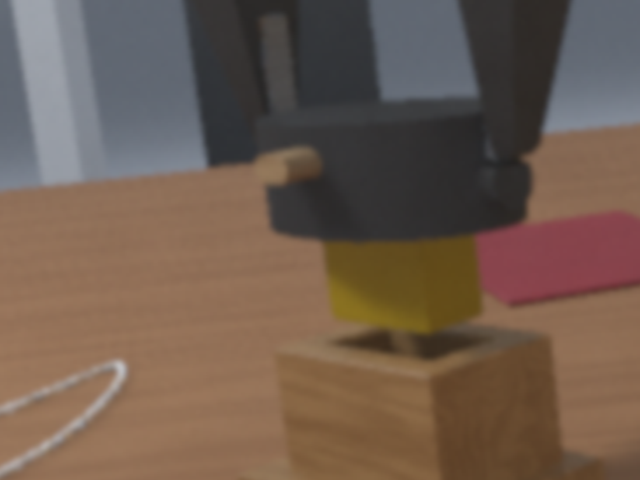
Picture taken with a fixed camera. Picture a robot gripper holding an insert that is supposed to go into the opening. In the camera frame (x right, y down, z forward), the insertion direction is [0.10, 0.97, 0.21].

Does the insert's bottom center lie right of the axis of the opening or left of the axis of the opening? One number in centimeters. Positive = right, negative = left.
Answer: 0.00
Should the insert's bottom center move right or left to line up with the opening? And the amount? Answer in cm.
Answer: 0.00 cm
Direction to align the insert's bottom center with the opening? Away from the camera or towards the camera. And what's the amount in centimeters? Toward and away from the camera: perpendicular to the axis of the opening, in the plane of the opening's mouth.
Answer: Can't tell exactly from this view: somewhere between 1.00 cm towards and 0.20 cm away. I'd look again from closer, or from another side.
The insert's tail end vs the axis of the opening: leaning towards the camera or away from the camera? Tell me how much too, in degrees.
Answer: 0°
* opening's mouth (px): (409, 341)
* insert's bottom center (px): (407, 318)
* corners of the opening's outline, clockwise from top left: (329, 342), (389, 324), (493, 339), (431, 359)
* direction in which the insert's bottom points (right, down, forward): [0.10, 0.97, 0.21]
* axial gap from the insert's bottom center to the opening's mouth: 0.43 cm
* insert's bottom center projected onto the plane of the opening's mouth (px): (409, 341)
